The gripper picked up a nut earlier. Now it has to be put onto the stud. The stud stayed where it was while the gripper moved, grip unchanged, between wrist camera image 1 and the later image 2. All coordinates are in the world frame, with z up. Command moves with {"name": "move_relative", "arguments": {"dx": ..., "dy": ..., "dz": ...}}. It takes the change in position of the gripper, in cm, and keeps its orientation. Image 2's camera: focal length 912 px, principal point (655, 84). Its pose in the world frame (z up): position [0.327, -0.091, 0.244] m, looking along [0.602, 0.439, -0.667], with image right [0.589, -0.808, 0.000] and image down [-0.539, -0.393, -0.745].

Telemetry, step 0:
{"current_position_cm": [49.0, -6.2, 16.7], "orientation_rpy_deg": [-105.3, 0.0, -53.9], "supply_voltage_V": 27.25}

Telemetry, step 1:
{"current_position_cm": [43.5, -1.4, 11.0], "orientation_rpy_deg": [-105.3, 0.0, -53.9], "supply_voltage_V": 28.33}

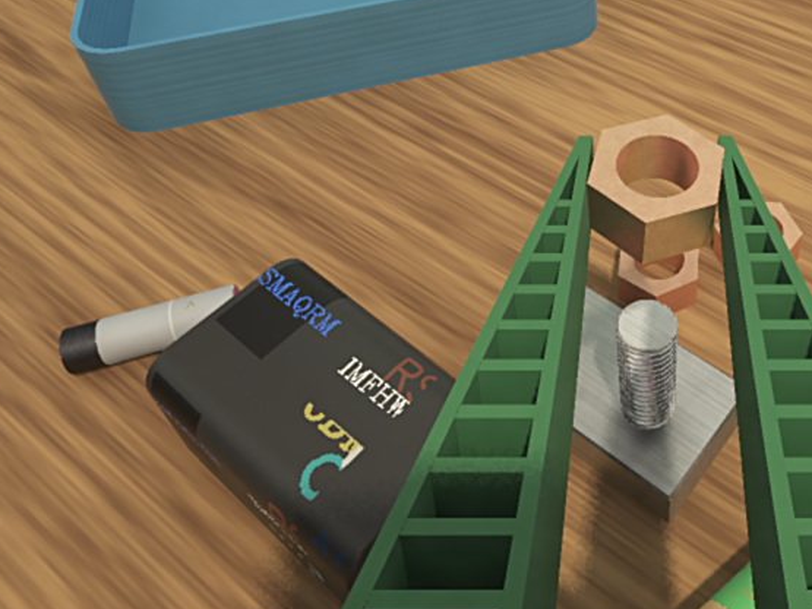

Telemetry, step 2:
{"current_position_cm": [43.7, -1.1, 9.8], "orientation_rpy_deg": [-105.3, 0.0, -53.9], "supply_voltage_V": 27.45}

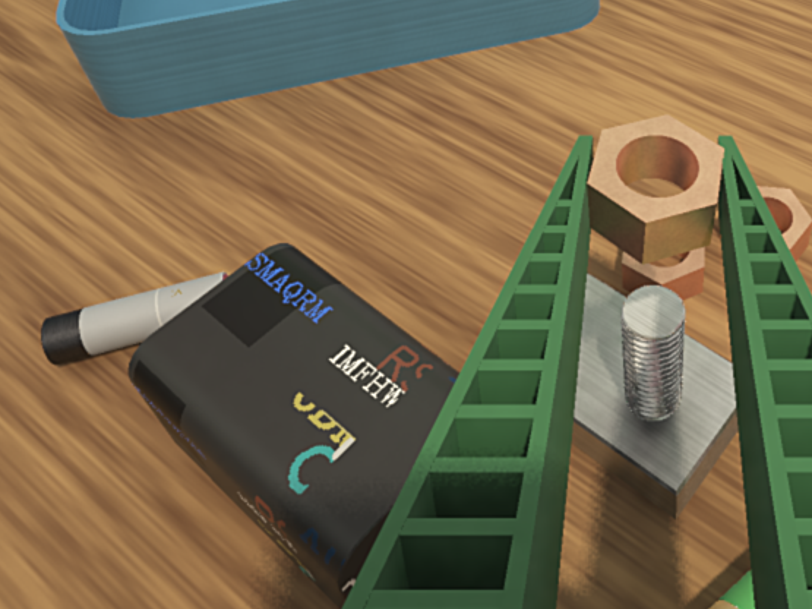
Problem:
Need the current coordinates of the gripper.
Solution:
[43.7, -1.1, 9.8]
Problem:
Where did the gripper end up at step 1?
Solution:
[43.5, -1.4, 11.0]
